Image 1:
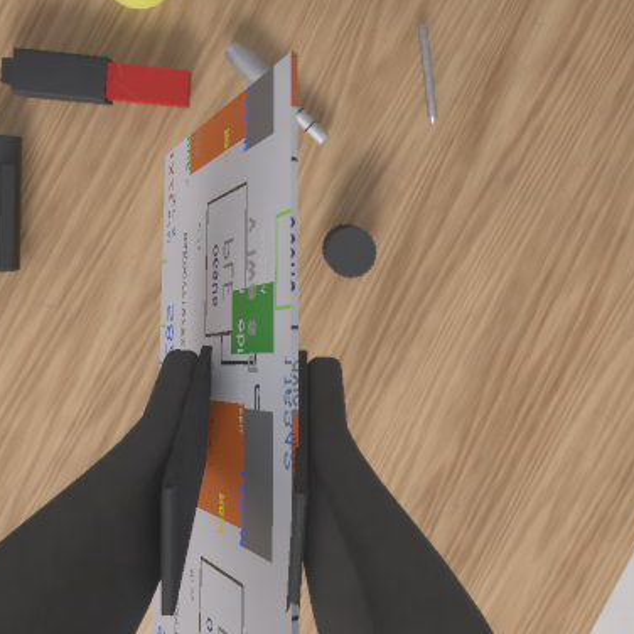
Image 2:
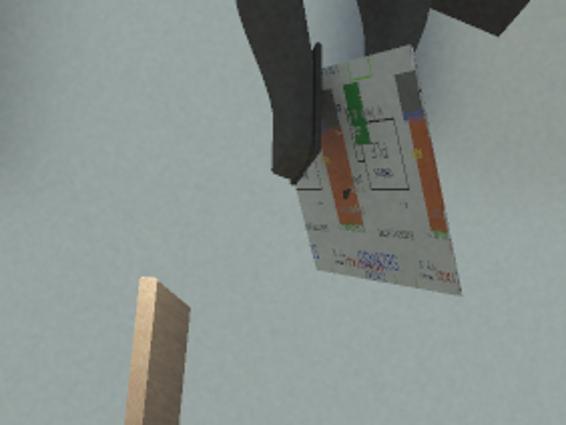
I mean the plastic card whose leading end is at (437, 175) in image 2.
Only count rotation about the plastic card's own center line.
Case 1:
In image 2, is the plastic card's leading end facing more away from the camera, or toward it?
toward
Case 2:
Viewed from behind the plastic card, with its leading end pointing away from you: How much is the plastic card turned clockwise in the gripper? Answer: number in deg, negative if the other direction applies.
+25.3
